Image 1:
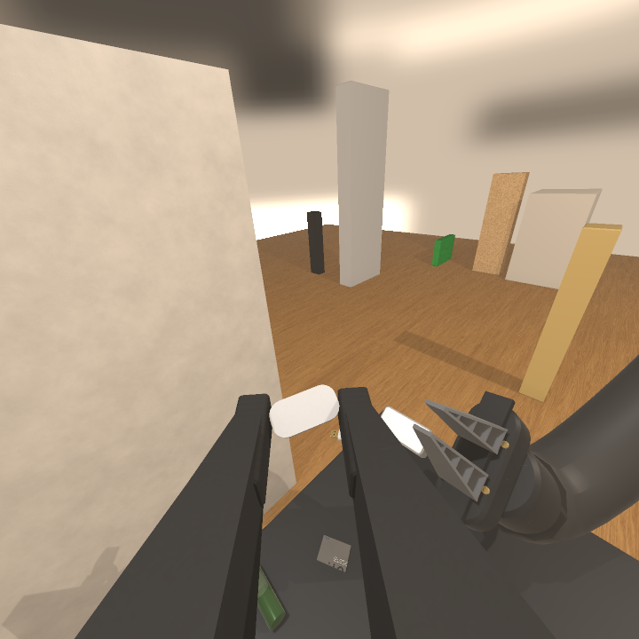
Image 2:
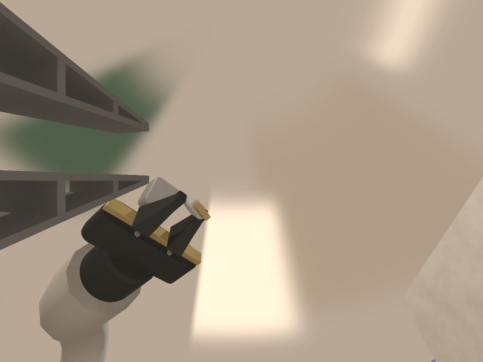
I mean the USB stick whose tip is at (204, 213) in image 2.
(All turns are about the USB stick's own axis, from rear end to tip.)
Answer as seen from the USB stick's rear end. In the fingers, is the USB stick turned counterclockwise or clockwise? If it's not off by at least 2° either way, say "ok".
counterclockwise

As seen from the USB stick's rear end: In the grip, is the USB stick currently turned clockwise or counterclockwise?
counterclockwise

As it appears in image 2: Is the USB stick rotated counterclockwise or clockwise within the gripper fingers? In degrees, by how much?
clockwise, 17°

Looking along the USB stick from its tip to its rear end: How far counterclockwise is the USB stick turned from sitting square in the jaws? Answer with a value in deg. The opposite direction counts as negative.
-17
